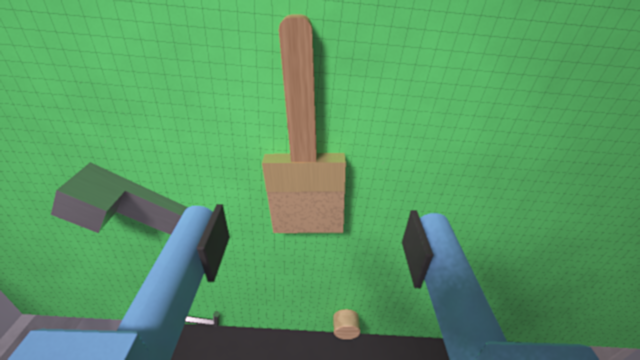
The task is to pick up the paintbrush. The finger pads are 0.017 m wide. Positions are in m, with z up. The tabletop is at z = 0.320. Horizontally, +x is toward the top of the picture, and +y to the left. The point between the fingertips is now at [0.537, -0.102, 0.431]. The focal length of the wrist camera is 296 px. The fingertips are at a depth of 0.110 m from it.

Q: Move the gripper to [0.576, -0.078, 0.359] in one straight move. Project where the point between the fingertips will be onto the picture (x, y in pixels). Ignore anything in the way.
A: [269, 62]

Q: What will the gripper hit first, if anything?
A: Nothing

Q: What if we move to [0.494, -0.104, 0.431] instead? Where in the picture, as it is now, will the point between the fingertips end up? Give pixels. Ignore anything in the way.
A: [320, 292]

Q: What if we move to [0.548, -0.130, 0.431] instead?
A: [396, 202]

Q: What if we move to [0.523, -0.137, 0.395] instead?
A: [387, 193]
